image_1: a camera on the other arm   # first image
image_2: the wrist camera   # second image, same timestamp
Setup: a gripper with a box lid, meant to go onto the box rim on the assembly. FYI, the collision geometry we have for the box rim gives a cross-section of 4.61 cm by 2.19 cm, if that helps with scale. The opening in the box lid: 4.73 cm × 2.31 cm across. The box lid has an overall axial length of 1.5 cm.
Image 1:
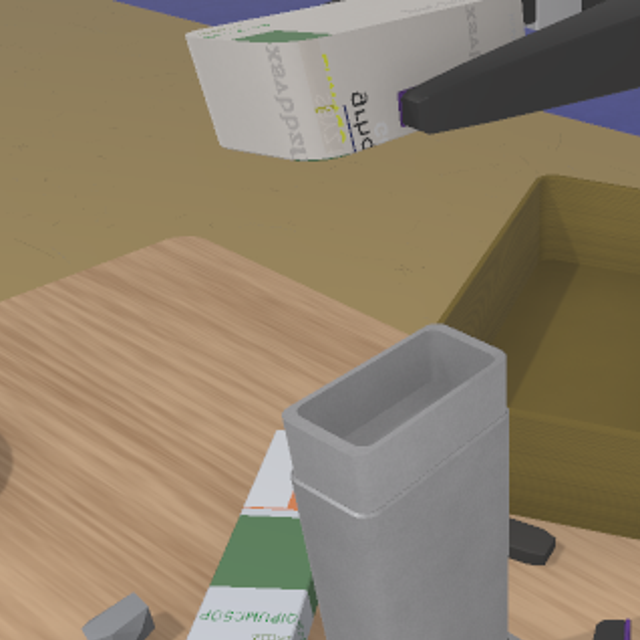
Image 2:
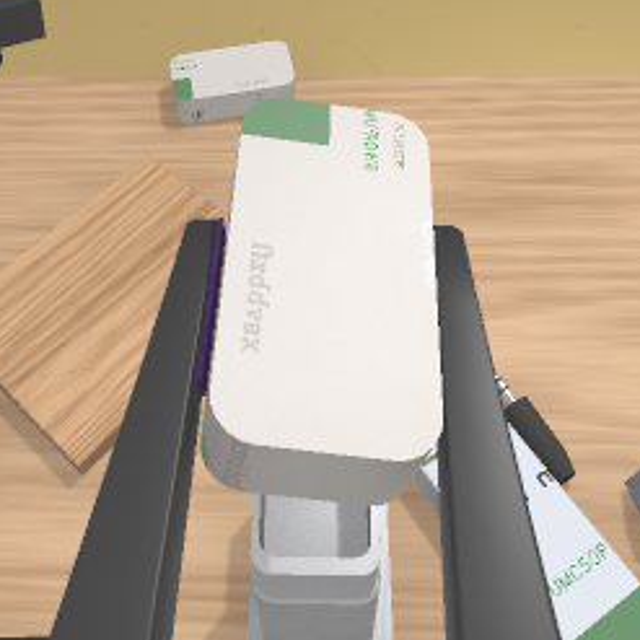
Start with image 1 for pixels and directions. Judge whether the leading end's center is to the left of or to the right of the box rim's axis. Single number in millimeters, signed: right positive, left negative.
2
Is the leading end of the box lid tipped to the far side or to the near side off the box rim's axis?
Near side
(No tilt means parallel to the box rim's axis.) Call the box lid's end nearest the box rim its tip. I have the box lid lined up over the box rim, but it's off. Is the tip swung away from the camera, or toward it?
Toward the camera.
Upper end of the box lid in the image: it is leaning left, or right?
left
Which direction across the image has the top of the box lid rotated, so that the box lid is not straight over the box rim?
Left
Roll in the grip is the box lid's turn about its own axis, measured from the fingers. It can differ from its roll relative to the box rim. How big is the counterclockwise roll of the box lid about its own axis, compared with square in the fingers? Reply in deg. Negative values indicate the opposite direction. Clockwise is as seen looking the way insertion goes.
0.0
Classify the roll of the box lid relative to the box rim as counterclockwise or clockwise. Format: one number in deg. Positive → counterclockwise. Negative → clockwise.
-2.0
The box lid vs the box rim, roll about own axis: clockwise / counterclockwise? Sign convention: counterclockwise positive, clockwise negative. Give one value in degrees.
-2.0
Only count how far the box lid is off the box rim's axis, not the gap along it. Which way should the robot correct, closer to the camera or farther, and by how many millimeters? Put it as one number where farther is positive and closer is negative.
-2 mm
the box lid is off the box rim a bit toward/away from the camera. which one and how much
away, 2 mm
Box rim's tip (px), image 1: (400, 383)
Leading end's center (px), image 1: (386, 114)
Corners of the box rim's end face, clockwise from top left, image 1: (274, 415), (435, 320), (512, 355), (358, 460)
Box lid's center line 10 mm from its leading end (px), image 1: (372, 47)
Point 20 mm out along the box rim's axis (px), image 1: (392, 295)
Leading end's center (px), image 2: (313, 312)
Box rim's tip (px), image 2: (315, 439)
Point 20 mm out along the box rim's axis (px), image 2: (313, 392)
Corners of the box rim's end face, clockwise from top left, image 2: (261, 325), (370, 326), (380, 576), (249, 573)
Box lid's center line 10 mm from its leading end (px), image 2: (325, 275)
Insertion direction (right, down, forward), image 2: [0.04, 0.67, 0.75]
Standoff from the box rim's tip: 52 mm
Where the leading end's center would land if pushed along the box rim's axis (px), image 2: (317, 454)
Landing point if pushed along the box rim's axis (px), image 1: (409, 376)
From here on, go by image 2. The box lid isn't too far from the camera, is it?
No, it isn't.
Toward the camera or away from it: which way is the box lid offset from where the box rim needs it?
Toward
